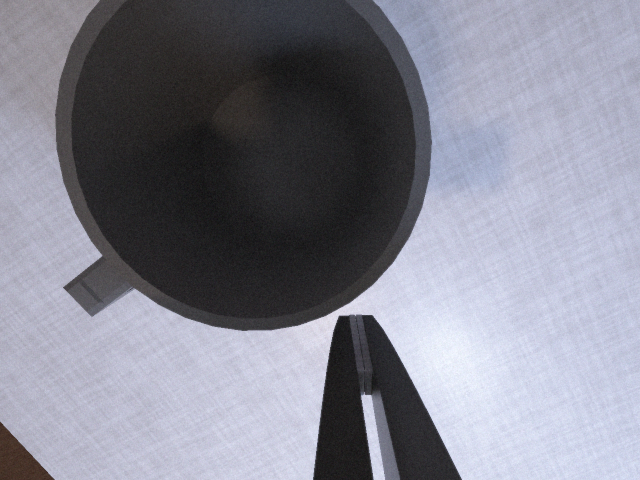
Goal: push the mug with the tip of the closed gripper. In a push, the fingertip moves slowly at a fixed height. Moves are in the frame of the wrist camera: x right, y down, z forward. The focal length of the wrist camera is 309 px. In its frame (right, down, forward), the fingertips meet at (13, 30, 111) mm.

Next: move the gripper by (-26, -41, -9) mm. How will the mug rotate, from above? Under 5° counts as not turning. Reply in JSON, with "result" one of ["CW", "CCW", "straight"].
{"result": "straight"}

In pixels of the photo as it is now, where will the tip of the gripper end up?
(279, 207)

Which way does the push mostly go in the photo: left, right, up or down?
up

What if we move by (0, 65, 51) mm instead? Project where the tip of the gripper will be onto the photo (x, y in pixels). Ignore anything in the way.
(344, 422)

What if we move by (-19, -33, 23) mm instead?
(305, 233)
